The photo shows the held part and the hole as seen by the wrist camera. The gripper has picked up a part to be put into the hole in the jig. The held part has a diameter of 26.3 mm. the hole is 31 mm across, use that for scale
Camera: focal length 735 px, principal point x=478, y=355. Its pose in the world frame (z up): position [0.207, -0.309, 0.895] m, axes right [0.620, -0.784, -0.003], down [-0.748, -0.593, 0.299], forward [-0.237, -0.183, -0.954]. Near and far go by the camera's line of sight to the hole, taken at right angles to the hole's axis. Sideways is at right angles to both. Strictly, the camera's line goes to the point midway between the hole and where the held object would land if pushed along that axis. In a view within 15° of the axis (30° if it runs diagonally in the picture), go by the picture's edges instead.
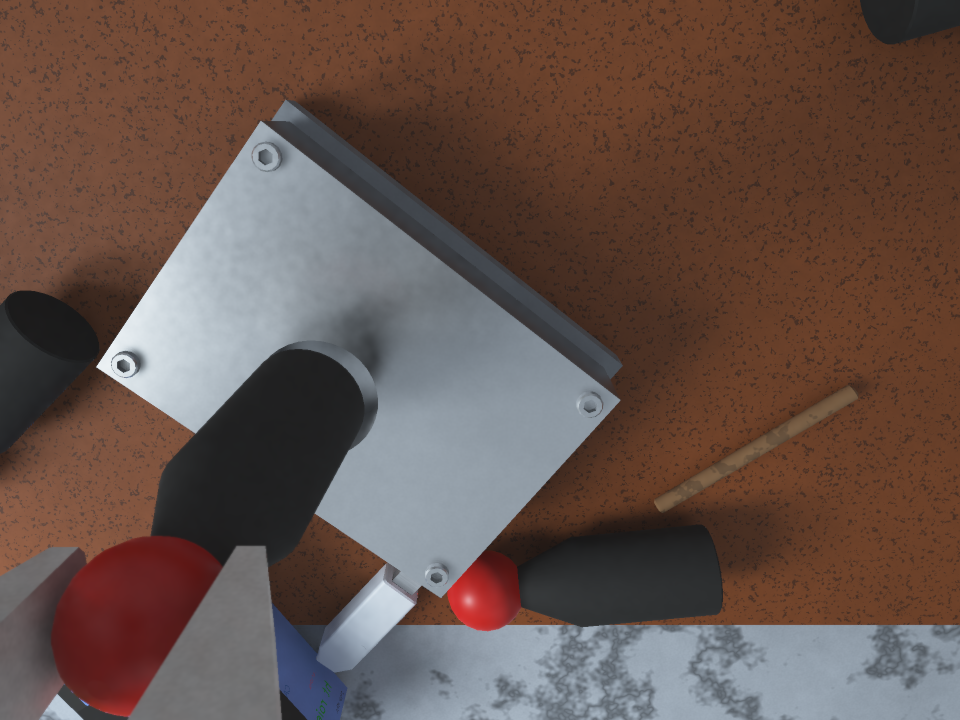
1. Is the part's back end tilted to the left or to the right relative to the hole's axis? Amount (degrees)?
left, 2°

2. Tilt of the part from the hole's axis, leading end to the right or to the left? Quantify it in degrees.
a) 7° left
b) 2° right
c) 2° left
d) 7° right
b

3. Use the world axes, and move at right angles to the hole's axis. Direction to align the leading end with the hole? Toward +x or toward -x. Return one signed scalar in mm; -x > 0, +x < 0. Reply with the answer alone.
6.0

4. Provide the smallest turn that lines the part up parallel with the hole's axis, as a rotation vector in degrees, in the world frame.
[1, 9, 0]

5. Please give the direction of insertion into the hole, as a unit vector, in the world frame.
[0.00, 0.00, -1.00]

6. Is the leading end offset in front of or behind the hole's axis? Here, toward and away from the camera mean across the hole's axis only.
in front

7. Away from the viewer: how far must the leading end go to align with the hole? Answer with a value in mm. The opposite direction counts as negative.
6.2

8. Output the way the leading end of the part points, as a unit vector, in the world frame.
[0.15, -0.02, -0.99]

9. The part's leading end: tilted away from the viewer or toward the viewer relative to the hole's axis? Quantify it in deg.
toward, 9°

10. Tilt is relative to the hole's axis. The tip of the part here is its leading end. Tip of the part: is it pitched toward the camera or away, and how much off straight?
Toward, 9°

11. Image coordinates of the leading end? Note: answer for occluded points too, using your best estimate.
x=307, y=402

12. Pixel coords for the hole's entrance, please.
x=315, y=400

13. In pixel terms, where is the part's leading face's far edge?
x=283, y=441

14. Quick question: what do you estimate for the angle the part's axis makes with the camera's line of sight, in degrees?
33°

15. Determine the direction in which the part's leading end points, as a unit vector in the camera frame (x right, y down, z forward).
[0.12, -0.40, 0.91]

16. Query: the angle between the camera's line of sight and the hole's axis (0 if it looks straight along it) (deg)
24°

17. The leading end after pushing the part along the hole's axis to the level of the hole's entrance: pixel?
x=322, y=377
